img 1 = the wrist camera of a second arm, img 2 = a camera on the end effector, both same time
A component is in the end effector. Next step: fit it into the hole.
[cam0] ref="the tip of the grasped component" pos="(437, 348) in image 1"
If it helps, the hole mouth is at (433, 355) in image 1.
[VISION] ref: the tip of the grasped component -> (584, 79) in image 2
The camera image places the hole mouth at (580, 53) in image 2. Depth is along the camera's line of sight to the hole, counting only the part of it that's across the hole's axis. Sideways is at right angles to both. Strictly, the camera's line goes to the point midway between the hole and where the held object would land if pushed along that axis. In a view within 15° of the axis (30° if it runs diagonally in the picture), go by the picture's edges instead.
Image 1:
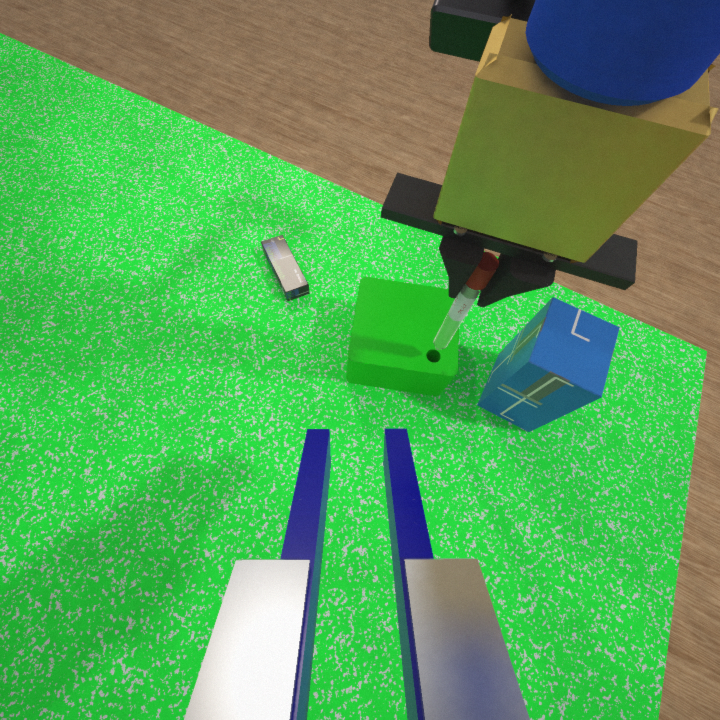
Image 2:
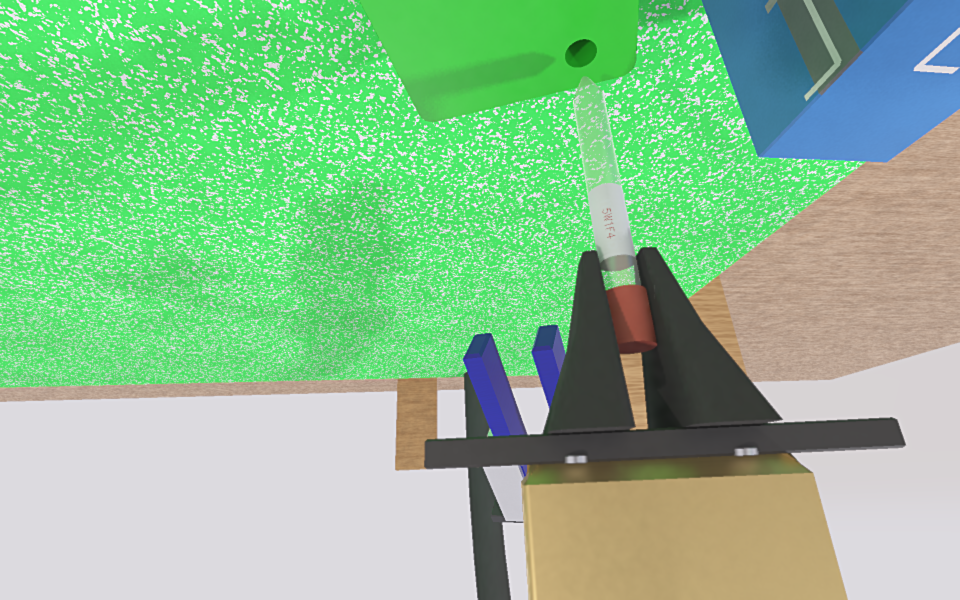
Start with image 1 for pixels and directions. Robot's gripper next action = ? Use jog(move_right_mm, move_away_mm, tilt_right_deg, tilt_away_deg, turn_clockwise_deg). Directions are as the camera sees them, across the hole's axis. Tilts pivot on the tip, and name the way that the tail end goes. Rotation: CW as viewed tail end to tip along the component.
jog(0.3, 0.0, 0, 0, 0)
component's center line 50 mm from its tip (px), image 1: (460, 307)
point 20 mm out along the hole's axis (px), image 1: (441, 342)
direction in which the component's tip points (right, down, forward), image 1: [-0.06, 0.42, 0.91]
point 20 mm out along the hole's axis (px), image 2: (589, 99)
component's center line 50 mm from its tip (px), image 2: (608, 214)
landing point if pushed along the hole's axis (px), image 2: (580, 53)
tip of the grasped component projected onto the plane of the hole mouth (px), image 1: (433, 355)
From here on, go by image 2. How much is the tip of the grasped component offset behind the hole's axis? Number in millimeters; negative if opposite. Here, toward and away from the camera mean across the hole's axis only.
-0.1
